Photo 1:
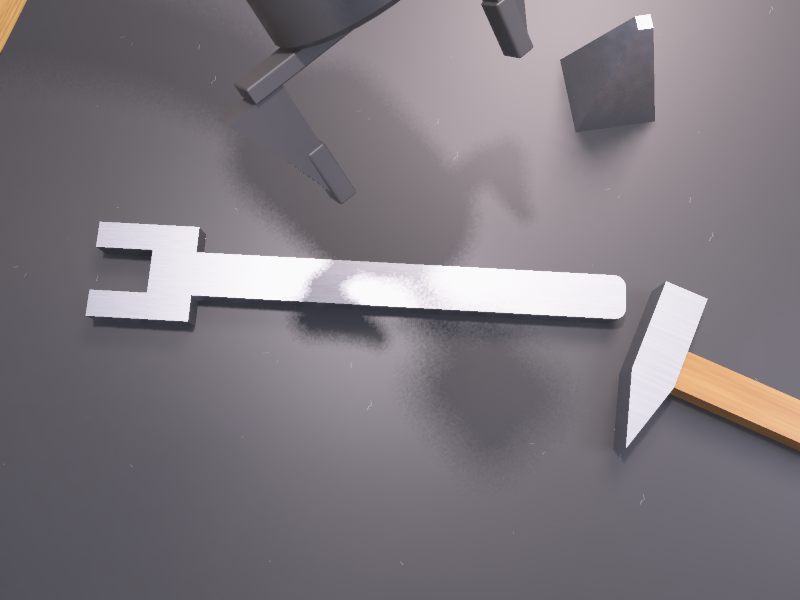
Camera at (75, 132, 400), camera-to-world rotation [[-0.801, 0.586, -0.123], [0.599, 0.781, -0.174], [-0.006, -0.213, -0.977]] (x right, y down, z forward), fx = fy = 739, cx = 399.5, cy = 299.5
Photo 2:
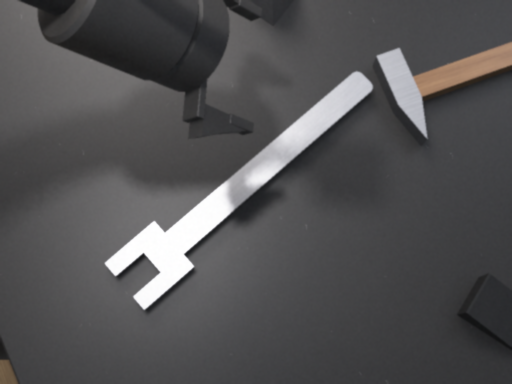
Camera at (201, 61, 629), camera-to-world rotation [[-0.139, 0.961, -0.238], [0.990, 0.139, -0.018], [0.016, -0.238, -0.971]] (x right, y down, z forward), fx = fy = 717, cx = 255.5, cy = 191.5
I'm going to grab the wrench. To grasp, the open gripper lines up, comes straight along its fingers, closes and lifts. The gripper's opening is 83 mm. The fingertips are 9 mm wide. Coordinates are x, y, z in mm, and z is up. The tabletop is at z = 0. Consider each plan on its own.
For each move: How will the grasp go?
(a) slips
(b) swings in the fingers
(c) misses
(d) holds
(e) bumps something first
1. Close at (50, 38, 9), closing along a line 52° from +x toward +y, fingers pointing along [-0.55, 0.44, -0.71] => d
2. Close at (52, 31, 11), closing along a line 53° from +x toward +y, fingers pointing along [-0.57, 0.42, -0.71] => d
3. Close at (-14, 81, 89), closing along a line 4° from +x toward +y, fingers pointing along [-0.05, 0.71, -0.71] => c
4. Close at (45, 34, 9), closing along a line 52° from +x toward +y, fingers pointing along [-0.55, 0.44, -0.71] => d
